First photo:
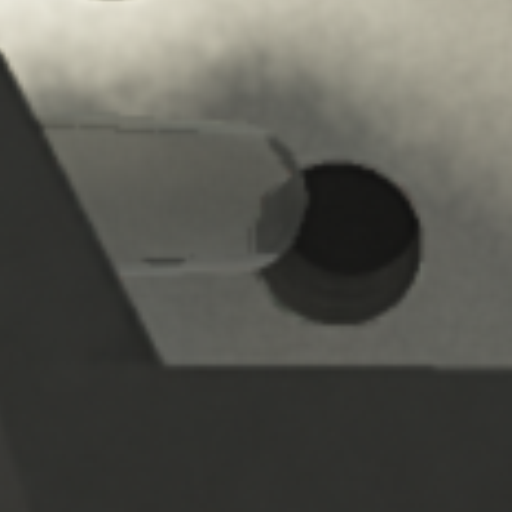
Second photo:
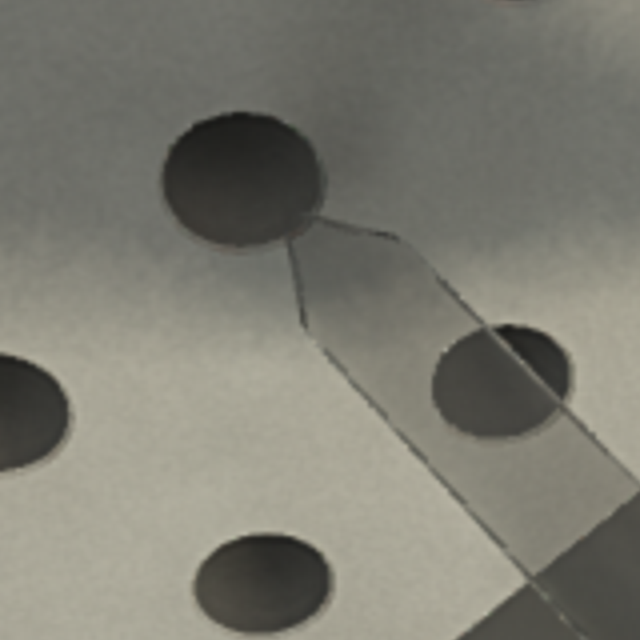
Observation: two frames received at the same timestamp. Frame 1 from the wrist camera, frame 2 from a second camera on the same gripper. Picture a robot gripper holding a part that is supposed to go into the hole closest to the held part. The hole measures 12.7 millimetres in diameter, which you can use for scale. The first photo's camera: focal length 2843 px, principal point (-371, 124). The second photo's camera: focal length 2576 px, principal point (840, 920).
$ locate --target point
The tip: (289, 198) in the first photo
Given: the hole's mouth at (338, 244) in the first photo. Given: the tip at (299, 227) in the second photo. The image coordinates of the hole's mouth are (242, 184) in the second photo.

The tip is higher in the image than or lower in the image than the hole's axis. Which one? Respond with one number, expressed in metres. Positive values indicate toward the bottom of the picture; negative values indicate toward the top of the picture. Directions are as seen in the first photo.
-0.004
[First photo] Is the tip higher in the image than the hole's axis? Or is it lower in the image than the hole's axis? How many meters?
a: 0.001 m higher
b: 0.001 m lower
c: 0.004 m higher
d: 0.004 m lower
c
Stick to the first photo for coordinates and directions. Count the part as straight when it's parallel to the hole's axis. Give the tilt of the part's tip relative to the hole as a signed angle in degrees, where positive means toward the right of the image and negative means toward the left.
+21.1°
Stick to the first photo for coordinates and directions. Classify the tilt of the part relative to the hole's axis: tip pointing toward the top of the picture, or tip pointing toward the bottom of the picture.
Down
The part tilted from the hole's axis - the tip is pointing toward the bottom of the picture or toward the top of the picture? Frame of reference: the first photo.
Down
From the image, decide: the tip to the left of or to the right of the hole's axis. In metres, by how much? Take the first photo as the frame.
Left, 0.004 m
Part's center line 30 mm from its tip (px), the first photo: (112, 195)
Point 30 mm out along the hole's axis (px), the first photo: (326, 281)
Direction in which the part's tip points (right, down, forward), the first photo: [0.59, 0.03, 0.80]
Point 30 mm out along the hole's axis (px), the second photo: (290, 417)
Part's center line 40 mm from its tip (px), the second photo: (562, 508)
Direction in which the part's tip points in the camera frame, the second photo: [-0.59, -0.65, 0.47]
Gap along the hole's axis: 0.002 m
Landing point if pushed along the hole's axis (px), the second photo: (296, 213)
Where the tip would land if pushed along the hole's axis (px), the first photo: (291, 196)
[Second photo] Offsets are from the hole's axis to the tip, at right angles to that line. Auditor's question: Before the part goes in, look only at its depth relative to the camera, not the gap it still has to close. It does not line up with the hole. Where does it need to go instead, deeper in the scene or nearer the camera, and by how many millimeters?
Nearer the camera, 4 mm
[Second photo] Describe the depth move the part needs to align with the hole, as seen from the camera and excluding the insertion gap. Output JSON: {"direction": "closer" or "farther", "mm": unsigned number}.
{"direction": "closer", "mm": 4}
